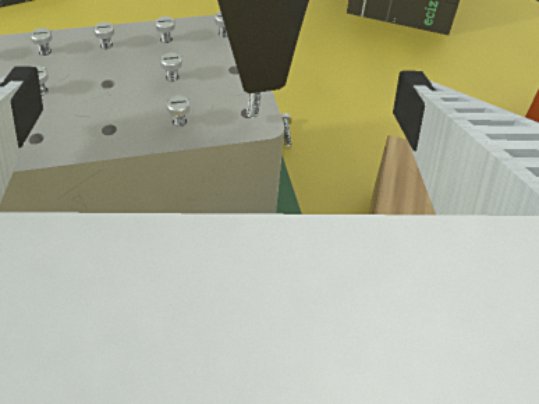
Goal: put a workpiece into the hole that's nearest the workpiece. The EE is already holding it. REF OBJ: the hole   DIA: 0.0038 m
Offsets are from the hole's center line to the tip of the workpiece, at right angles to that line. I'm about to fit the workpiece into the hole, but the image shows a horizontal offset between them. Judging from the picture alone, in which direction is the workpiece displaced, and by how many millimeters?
Right, 1.2 mm.

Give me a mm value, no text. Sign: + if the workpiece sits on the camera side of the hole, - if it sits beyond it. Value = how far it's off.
2.7
